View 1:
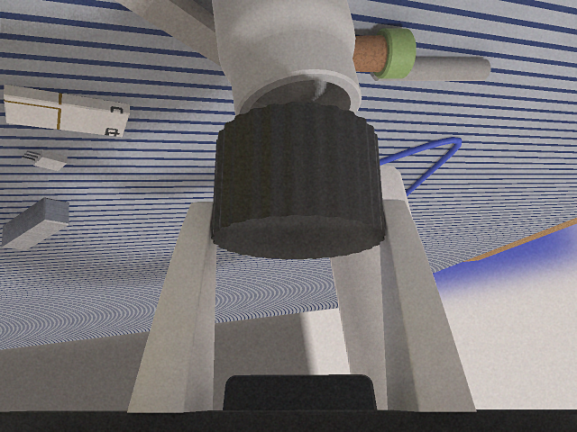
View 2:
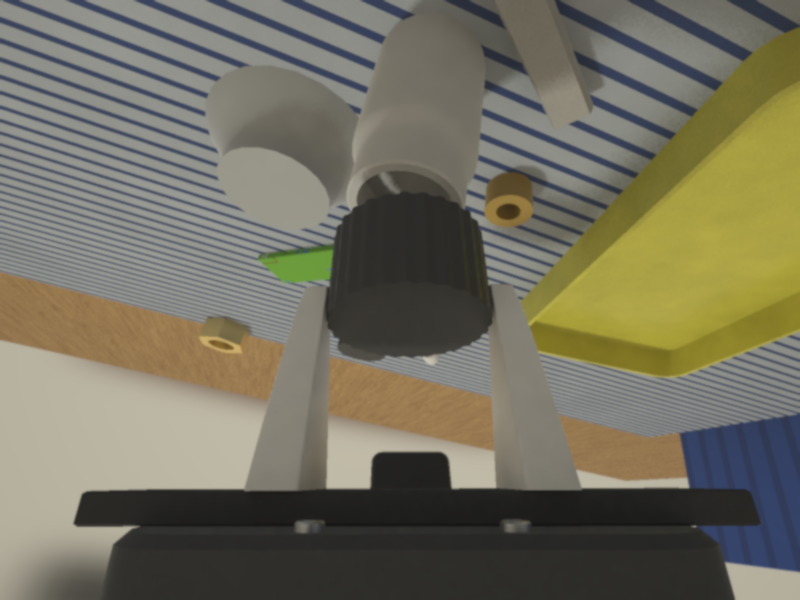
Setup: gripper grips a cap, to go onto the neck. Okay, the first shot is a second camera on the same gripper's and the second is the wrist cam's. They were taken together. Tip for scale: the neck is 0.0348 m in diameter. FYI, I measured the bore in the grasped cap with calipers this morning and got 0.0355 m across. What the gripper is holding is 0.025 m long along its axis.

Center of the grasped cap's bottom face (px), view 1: (296, 146)
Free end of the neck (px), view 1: (299, 113)
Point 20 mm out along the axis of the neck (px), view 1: (312, 179)
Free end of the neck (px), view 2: (404, 208)
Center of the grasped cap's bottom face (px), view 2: (408, 245)
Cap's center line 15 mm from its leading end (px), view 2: (408, 290)
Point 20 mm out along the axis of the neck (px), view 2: (394, 265)
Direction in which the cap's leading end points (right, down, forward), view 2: [0.00, -0.86, 0.50]
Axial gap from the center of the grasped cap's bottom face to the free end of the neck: 11 mm
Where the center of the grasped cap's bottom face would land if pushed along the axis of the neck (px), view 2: (413, 214)
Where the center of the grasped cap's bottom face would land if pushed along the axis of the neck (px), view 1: (290, 110)
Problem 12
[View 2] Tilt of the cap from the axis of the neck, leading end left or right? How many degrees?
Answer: 8.5 deg left
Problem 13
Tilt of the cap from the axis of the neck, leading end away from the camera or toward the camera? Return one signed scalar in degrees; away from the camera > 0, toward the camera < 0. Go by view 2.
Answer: 2.1
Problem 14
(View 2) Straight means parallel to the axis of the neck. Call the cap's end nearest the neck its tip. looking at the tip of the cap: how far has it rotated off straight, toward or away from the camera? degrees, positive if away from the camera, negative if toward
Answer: +2.1°
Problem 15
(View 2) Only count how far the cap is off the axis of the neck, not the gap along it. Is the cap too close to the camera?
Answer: No.
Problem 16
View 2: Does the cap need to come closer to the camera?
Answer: Yes.
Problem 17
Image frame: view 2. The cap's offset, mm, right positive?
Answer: 3 mm
